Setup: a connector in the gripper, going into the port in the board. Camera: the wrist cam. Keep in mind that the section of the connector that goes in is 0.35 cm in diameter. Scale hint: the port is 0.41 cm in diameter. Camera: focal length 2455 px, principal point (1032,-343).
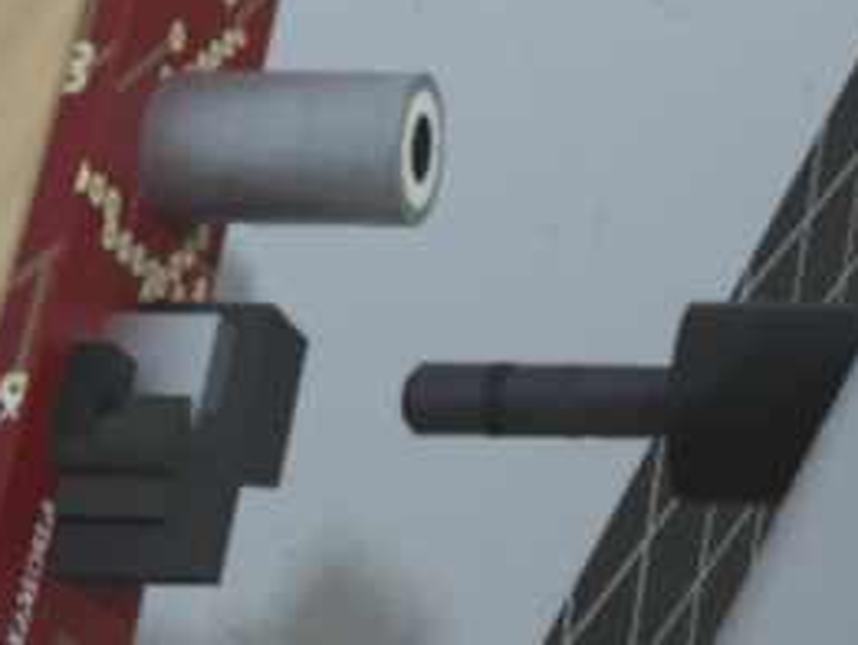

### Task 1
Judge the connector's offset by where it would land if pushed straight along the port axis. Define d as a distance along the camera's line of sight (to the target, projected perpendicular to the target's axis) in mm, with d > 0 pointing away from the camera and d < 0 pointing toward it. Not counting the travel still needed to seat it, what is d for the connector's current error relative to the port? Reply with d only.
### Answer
-19.7

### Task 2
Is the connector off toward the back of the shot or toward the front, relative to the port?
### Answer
Toward the front

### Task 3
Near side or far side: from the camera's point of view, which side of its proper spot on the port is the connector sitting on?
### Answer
Near side

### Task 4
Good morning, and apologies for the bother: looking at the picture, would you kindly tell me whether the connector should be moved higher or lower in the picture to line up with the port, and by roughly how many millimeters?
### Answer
Higher, by 13.0 mm

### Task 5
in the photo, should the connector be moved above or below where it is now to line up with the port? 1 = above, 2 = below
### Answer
1

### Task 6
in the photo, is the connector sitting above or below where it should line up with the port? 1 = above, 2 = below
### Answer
2
